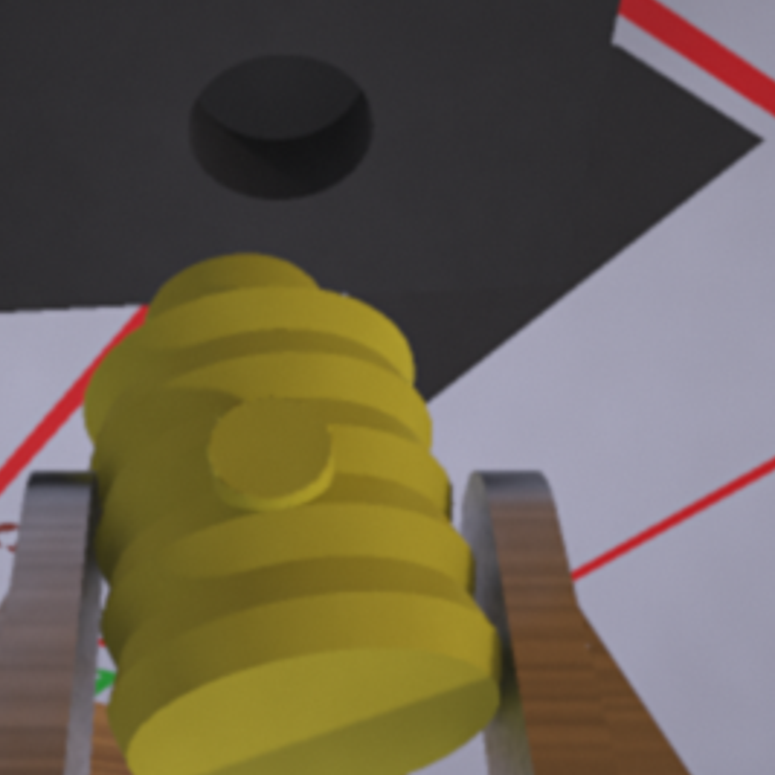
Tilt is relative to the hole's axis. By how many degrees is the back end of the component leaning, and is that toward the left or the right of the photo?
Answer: 8°, toward the right.
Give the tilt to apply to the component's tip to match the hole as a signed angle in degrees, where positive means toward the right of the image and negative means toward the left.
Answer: +8°
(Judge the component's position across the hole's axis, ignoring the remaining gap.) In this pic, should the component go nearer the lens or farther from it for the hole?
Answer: Nearer
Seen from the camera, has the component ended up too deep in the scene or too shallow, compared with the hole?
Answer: Too deep
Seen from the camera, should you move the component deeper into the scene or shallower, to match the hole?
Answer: Shallower
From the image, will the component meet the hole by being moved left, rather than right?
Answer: No
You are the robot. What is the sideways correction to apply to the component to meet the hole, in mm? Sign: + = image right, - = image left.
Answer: +4.5 mm
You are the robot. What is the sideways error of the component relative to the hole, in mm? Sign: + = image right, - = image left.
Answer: -4.5 mm
